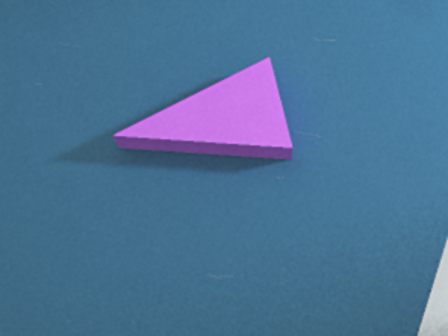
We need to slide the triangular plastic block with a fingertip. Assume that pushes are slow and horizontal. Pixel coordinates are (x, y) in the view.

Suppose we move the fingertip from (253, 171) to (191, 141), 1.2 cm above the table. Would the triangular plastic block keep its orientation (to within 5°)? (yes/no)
no
